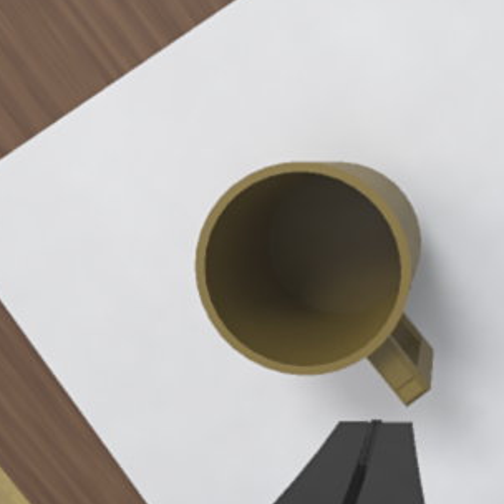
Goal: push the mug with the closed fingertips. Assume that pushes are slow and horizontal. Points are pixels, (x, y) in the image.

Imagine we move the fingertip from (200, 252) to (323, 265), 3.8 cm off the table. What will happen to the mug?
It slides along with almost no turn.
